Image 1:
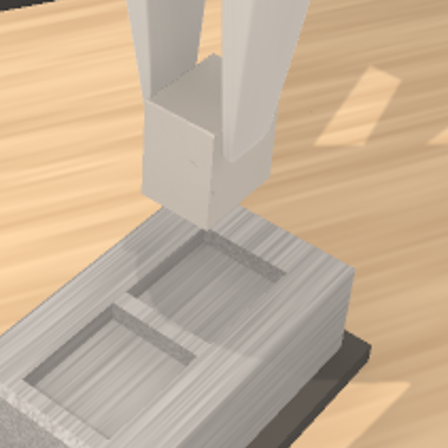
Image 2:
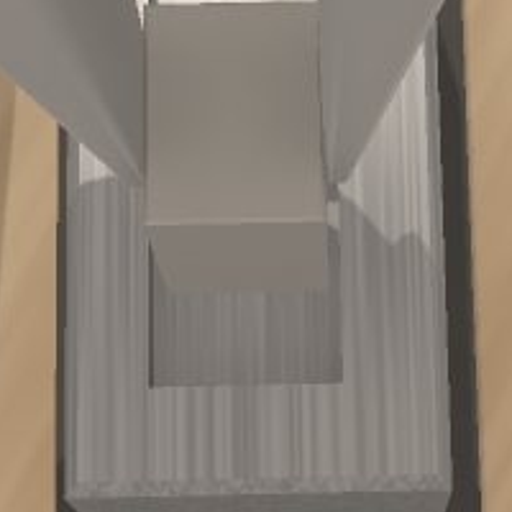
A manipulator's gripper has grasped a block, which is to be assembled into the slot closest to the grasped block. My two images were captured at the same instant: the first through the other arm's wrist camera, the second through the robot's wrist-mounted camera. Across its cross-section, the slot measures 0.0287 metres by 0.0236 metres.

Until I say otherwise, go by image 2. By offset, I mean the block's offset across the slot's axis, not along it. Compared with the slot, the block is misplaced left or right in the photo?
Right
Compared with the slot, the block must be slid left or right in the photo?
Left
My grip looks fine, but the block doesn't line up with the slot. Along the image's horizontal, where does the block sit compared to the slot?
To the right of it.
